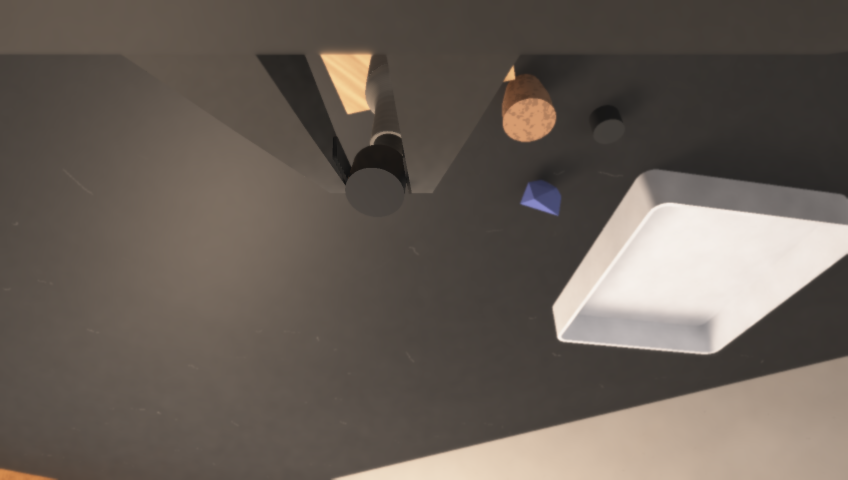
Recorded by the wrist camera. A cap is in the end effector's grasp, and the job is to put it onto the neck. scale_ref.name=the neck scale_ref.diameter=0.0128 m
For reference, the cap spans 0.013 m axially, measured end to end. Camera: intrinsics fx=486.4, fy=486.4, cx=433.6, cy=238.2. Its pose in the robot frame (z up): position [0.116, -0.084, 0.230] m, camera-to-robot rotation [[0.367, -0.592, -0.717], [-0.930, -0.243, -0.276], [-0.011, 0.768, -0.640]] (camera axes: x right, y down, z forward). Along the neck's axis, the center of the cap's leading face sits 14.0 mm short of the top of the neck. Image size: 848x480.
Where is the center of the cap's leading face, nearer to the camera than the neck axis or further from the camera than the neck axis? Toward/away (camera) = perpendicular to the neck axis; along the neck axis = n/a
nearer
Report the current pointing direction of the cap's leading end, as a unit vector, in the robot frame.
[-0.16, -0.09, -0.98]
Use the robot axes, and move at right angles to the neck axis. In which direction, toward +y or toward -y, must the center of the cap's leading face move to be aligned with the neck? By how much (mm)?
3 mm -y
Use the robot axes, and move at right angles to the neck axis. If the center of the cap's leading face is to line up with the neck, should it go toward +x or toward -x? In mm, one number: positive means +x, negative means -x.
-2
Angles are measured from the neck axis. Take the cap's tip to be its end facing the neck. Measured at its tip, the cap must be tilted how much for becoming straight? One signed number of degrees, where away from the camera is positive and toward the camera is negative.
-10°
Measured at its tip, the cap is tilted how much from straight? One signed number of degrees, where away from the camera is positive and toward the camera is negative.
+10°
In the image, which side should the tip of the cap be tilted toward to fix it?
Left
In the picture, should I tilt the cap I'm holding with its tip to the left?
Yes
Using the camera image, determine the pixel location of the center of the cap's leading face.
x=380, y=168
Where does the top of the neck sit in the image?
x=389, y=146
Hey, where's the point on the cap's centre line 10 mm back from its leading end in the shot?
x=376, y=187
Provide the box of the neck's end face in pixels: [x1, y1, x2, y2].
[369, 130, 409, 161]
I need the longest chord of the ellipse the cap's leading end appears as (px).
56
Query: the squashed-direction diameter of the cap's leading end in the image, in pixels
47
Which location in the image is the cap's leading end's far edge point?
x=377, y=191
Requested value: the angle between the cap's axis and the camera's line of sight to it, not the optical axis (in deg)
33
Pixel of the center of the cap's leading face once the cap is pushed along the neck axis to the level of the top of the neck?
x=384, y=139
